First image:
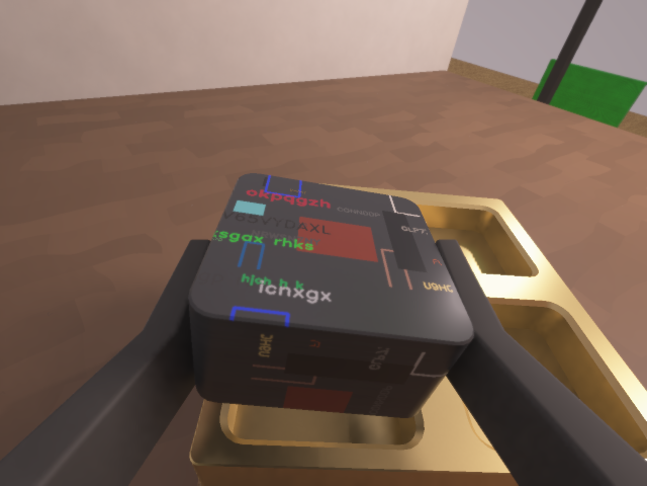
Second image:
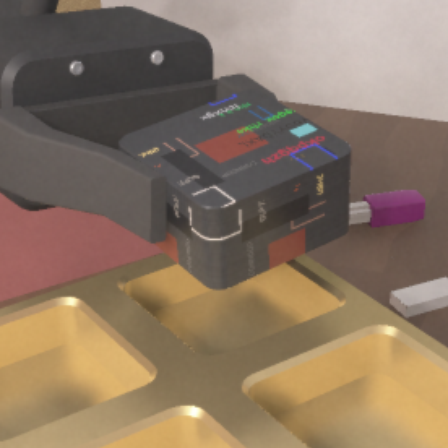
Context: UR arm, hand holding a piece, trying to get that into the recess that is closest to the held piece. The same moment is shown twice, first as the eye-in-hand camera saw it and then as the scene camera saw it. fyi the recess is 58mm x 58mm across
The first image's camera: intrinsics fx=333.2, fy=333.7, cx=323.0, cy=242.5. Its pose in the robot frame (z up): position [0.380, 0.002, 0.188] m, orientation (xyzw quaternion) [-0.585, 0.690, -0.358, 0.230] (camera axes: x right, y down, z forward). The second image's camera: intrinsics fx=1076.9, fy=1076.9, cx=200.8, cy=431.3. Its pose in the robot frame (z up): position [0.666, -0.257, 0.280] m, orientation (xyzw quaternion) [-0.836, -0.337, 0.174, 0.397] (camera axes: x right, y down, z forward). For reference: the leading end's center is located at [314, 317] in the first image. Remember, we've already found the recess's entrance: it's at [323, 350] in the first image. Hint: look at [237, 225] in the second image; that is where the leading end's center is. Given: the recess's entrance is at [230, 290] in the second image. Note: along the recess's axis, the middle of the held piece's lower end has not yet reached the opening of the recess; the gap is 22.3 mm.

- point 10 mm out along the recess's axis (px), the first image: [326, 333]
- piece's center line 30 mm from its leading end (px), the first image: [334, 239]
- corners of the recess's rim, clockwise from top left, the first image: [254, 284], [391, 293], [422, 443], [222, 435]
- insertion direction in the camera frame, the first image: [-0.10, 0.76, 0.64]
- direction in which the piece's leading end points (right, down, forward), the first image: [-0.19, 0.78, 0.59]
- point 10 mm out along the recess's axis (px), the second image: [229, 264]
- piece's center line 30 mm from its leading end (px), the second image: [233, 145]
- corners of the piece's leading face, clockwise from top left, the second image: [123, 219], [256, 164], [356, 231], [215, 295]
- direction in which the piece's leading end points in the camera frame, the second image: [0.07, 0.72, 0.69]
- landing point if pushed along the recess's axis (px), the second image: [237, 281]
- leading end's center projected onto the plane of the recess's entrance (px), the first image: [308, 357]

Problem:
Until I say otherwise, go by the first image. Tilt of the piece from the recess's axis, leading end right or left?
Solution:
left

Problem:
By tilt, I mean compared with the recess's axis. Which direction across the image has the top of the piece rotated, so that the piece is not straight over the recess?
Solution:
Right

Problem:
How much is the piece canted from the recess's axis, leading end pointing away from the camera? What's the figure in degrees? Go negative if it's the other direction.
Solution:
-3

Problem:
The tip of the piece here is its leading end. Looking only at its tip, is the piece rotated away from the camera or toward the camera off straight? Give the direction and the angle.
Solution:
Toward the camera, 3°

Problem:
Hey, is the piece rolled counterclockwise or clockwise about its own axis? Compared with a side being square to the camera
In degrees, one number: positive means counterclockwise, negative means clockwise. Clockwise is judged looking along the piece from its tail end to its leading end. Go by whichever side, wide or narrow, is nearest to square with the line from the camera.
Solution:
+11

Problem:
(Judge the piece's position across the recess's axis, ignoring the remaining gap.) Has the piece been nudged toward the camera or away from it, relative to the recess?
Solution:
Toward it

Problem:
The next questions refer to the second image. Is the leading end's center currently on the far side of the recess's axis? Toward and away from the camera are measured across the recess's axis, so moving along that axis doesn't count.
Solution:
yes

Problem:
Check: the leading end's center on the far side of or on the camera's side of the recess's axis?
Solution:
far side

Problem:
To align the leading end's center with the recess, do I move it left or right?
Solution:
left
